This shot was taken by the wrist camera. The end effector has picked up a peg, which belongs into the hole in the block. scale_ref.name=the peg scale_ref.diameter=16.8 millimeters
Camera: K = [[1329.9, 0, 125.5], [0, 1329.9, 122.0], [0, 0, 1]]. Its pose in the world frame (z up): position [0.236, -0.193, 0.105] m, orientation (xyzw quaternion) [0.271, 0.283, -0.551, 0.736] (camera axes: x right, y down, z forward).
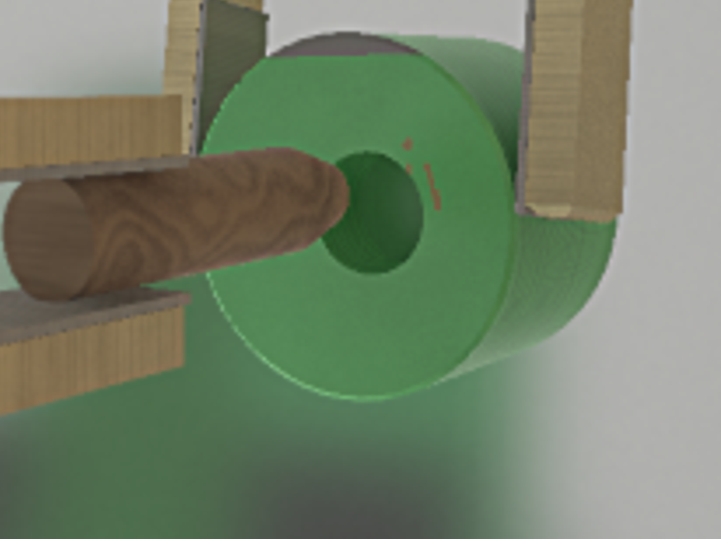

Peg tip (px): (320, 193)
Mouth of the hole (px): (367, 213)
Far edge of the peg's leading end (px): (294, 197)
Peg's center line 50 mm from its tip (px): (110, 228)
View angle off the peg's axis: 35°
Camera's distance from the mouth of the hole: 23.5 cm
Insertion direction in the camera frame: [0.65, -0.03, 0.76]
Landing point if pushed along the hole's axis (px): (375, 186)
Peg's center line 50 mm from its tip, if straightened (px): (120, 219)
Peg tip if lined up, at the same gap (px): (312, 221)
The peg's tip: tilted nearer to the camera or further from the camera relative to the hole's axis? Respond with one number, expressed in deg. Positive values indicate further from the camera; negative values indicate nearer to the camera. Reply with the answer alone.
-2
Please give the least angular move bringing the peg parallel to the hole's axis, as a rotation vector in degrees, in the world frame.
[-2, 0, 1]
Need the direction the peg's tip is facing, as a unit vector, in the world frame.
[0.19, -0.98, 0.02]
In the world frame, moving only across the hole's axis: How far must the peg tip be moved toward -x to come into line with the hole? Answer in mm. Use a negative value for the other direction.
-4.4
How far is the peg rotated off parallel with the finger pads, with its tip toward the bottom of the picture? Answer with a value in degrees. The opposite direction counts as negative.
-2
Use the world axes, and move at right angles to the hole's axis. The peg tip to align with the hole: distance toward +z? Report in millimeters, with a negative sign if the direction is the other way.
2.1
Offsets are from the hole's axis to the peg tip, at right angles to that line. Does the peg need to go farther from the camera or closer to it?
Farther from the camera, by 2.4 mm.
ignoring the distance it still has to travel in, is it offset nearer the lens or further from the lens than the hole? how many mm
nearer the lens, 2.4 mm
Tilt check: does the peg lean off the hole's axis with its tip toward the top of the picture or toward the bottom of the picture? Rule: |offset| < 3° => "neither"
neither
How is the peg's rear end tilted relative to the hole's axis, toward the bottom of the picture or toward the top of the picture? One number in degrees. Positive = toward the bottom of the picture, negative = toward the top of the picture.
1
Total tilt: 3°
